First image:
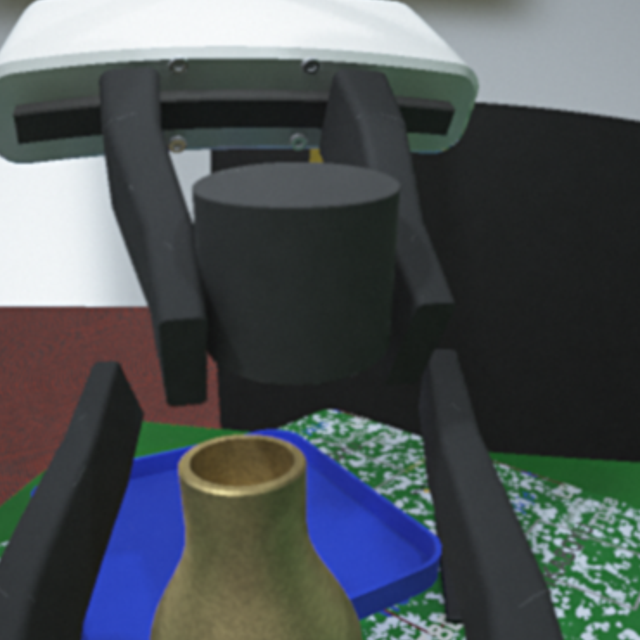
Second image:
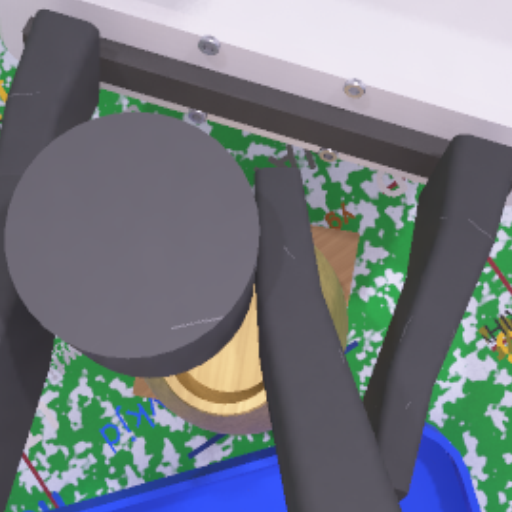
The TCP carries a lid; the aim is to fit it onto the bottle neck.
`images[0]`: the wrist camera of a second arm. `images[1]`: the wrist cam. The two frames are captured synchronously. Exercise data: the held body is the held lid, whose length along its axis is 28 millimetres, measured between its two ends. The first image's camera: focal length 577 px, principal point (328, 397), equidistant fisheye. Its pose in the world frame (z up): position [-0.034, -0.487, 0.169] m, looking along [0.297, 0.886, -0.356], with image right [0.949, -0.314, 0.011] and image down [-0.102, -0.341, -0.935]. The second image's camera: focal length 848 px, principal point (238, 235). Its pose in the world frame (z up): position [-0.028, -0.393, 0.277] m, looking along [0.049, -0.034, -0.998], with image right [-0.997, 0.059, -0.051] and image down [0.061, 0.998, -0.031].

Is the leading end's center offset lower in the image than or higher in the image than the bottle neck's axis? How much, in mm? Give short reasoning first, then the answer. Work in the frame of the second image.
Leading end at (153, 275), bottle neck at (224, 344)
Gap along the axis ≈ 30.3 mm
Pushed straight on, it lands at (176, 272)
Its miss has a component of 72.0 px toward the top of the picture
Scale that way ≈ 5.15 px/mm
Offset = 72.0 / 5.15 = 14.0 mm
Answer: 14.0 mm higher
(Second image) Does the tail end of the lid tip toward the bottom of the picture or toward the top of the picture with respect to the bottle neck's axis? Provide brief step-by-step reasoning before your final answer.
Leading end at (153, 275)
20 mm back along its center line: (139, 245)
If it were straight, that would be at (130, 277)
The difference has a component of 32.6 px toward the top of the picture
At about 7.35 px/mm, that's 32.6 / 7.35 = 4.4 mm
Its tail end leans asin(4.4 / 20) = 13° that way, so its leading end points toward the bottom of the picture
Answer: up
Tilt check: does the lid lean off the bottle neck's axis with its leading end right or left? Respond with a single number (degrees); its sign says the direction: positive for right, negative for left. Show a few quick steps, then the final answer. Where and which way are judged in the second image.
Leading end at (153, 275)
20 mm back along its center line: (139, 245)
If it were straight, that would be at (130, 277)
The difference has a component of 7.5 px right
At about 7.29 px/mm, that's 7.5 / 7.29 = 1.0 mm
Its tail end leans asin(1.0 / 20) = 3° that way, so its leading end points left
Answer: -3
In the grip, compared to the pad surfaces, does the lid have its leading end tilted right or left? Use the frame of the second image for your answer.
left
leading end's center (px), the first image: (296, 336)
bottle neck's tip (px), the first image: (241, 460)
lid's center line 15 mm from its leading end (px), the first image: (296, 256)
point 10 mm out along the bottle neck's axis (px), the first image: (239, 417)
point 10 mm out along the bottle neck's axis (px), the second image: (220, 350)
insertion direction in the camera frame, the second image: [0.05, 0.03, 1.00]
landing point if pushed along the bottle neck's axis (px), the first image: (298, 487)
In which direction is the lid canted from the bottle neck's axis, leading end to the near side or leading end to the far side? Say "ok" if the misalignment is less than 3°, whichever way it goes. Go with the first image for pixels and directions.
far side
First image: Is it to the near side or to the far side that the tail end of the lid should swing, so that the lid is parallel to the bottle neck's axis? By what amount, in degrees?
13° to the far side
